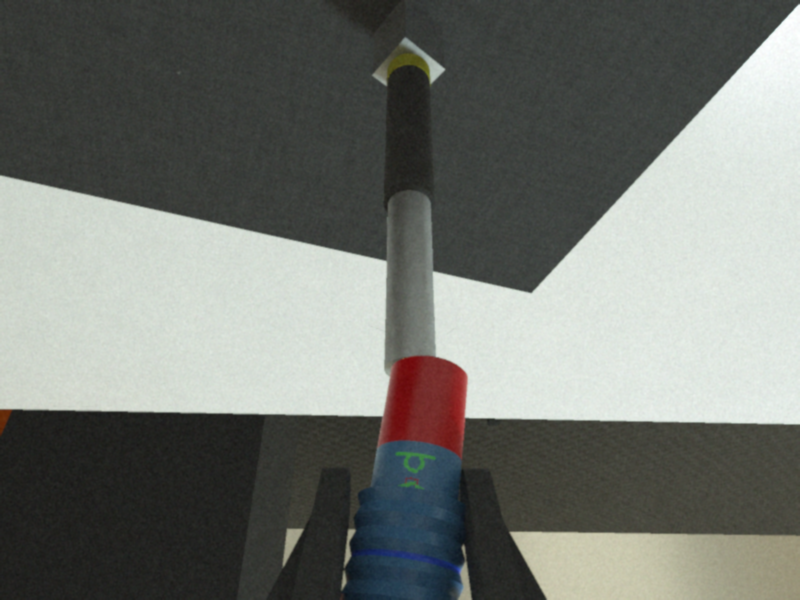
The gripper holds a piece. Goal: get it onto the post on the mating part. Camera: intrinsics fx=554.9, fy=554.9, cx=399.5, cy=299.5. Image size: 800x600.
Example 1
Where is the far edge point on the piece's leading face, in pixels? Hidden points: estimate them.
(429, 391)
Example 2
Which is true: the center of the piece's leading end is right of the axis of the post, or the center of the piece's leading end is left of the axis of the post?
Right
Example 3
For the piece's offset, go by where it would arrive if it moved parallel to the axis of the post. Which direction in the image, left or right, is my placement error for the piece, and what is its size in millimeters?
Right, 4 mm
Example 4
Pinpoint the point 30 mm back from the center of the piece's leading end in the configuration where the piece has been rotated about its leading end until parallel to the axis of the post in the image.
(434, 537)
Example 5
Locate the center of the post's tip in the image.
(410, 369)
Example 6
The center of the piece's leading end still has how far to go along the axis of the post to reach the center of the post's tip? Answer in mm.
3 mm
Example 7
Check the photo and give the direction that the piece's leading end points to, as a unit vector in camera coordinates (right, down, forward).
[0.14, -0.81, 0.57]
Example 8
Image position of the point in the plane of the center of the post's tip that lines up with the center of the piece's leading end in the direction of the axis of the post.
(428, 360)
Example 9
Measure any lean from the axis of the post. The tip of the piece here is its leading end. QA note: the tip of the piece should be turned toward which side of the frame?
Left
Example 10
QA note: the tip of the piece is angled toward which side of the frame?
Right
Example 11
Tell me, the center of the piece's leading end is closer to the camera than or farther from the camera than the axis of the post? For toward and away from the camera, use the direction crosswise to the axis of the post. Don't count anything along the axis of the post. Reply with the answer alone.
Closer
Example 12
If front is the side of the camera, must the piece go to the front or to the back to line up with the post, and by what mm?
To the back, 4 mm.
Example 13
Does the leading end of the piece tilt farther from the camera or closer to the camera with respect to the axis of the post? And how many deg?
Farther, 0.6°
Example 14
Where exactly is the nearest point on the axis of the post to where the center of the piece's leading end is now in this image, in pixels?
(410, 383)
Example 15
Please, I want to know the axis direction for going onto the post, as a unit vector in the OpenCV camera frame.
[0.01, -0.82, 0.58]
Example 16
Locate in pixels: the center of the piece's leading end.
(429, 374)
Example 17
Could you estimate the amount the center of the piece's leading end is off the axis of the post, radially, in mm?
5 mm
